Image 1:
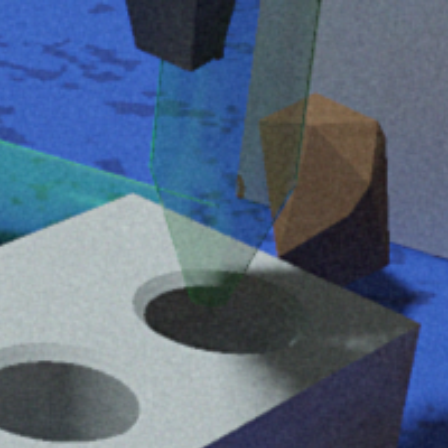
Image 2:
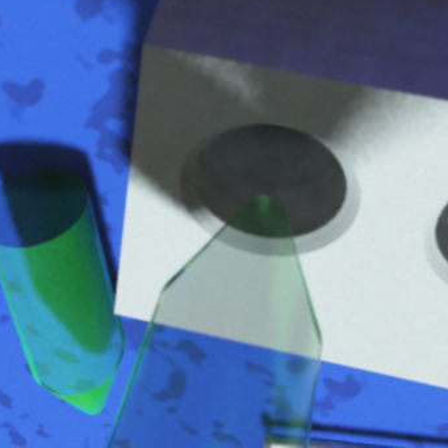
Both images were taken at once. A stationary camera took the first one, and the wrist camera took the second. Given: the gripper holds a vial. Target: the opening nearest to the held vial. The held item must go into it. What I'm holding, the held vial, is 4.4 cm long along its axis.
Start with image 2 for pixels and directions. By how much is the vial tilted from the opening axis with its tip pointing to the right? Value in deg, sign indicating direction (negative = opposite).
7
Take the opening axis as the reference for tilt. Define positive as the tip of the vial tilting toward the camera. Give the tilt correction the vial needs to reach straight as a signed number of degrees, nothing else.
-5
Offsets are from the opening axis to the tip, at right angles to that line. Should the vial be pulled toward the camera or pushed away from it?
pulled
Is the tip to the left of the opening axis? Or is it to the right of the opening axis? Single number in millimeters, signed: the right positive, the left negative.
0
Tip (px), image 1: (208, 301)
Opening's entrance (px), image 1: (221, 310)
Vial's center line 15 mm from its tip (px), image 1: (224, 160)
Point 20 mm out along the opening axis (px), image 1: (245, 130)
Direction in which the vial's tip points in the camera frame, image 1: [-0.12, 0.90, 0.43]
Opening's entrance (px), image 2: (268, 192)
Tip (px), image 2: (266, 207)
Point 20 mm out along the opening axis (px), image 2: (253, 370)
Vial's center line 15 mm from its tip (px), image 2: (234, 338)
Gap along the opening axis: 0 mm
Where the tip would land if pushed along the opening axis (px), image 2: (266, 204)
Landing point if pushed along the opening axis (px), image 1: (207, 304)
